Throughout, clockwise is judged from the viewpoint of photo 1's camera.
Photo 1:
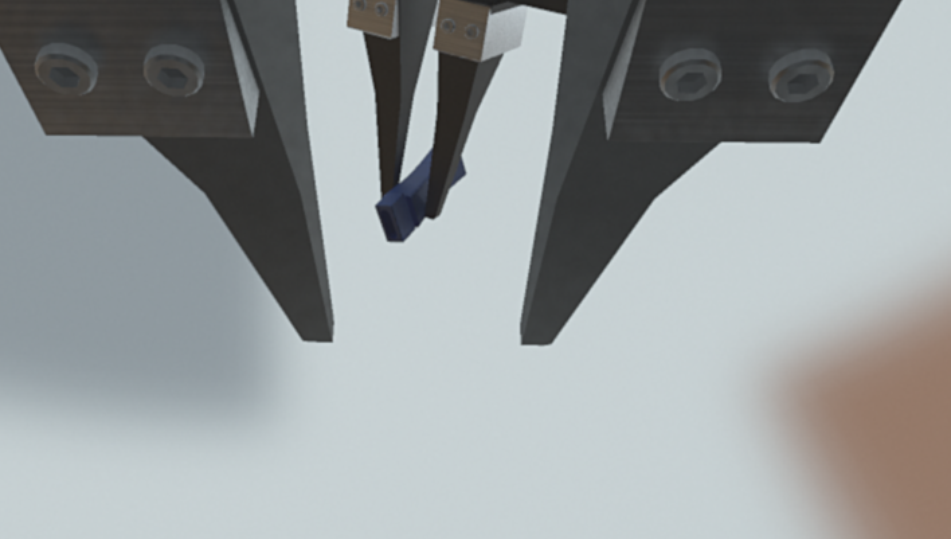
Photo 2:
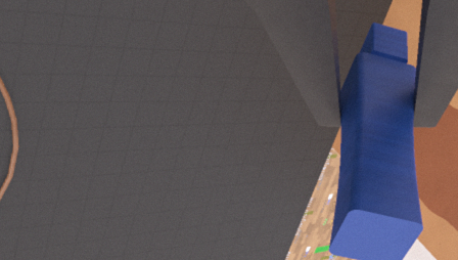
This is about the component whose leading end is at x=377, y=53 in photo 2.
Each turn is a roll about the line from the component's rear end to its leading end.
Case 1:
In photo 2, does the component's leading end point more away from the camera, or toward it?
Away

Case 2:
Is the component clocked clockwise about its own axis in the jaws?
No
